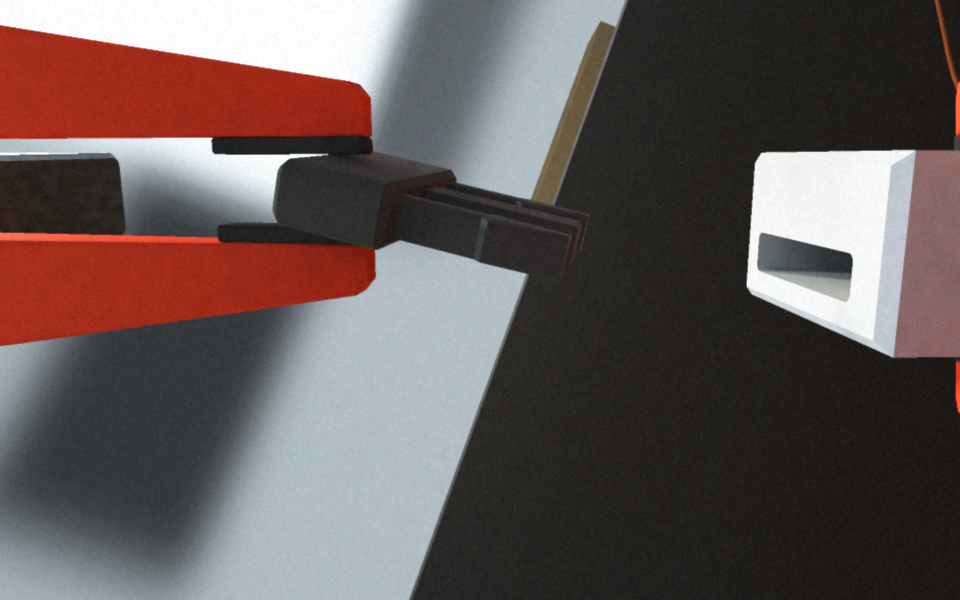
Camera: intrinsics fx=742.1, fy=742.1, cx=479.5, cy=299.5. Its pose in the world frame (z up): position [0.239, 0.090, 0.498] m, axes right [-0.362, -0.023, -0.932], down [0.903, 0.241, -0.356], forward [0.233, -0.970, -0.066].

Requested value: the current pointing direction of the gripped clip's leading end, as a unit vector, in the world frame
[-0.15, 0.21, -0.96]

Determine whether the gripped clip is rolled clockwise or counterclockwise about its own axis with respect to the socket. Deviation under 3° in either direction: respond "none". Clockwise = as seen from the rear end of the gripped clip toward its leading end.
clockwise

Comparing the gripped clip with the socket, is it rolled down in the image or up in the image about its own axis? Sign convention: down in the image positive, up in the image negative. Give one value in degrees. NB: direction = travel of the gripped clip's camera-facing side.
4

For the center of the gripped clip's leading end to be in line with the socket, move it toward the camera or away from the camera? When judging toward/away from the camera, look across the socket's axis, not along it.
away

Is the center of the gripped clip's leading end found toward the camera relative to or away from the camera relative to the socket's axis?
toward

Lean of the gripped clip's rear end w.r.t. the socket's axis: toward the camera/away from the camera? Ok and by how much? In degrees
away, 14°

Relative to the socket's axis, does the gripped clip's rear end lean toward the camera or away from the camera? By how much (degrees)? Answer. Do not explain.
away, 14°

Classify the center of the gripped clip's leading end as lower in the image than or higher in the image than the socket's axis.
higher

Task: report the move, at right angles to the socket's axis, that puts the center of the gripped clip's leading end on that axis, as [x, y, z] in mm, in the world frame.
[3.1, -2.8, -1.0]

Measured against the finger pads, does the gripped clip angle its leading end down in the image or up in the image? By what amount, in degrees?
down, 13°

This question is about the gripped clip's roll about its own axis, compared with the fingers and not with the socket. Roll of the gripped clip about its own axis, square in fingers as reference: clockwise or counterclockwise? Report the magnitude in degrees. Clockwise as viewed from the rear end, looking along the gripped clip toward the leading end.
clockwise, 2°

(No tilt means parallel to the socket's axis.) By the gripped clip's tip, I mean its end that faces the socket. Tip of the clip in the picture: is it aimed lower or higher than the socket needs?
lower

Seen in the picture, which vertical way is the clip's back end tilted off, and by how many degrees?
Up, 14°

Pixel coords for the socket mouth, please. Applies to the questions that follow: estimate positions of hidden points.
x=798, y=263

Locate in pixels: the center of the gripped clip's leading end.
x=575, y=244

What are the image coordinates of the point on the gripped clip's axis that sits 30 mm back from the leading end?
x=369, y=193

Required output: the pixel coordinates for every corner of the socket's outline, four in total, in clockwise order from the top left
x=759, y=231, x=854, y=253, x=849, y=304, x=756, y=270

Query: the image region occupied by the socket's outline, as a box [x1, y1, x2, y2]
[756, 231, 854, 304]

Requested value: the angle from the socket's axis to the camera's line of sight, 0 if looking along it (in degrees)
64°

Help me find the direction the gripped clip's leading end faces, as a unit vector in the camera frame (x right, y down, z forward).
[0.95, 0.26, -0.18]

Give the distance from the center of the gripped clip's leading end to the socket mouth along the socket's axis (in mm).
32 mm

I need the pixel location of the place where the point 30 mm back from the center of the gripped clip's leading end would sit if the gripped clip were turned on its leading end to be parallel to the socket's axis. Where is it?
x=351, y=245

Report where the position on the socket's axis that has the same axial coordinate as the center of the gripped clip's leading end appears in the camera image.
x=571, y=264

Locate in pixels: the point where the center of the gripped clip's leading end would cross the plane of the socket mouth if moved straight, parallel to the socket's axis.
x=810, y=243
